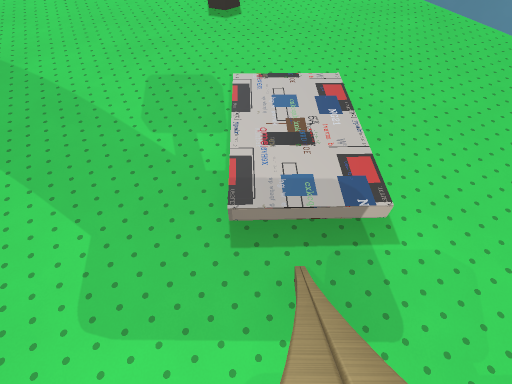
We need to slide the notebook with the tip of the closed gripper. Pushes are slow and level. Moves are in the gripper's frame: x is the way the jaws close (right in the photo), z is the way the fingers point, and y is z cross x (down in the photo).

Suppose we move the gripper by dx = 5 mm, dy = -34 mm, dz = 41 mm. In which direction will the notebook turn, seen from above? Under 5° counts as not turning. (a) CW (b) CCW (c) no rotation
c

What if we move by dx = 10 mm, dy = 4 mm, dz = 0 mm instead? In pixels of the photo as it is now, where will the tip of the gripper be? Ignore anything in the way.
(320, 280)
